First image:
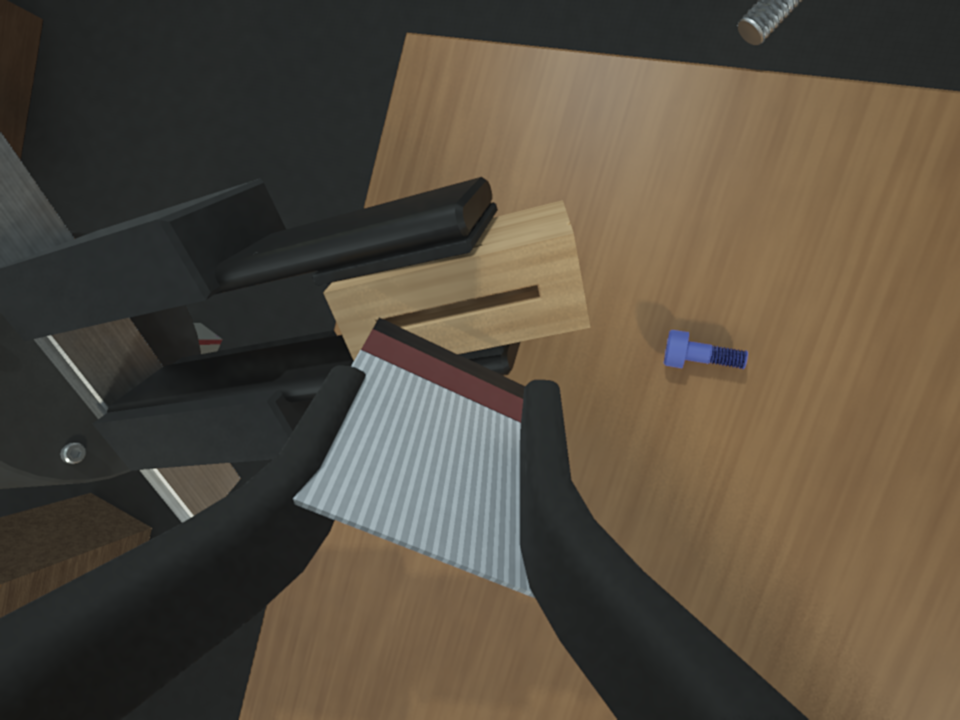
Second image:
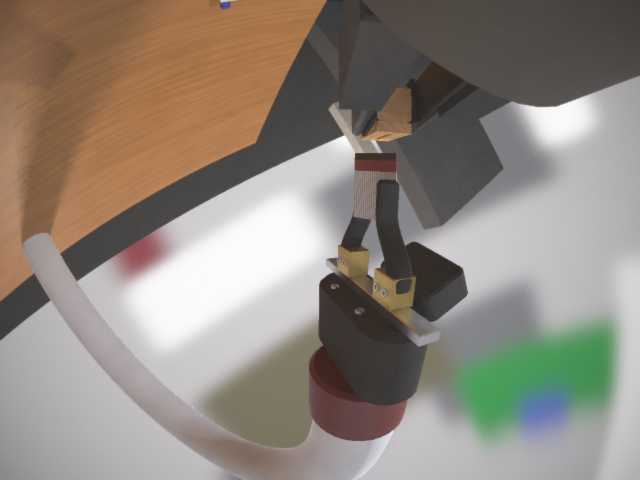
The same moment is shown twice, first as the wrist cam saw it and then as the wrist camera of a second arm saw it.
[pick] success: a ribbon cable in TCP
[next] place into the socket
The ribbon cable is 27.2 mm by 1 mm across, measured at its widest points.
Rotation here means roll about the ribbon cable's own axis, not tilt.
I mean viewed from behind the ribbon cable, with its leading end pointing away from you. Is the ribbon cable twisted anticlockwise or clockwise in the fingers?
clockwise
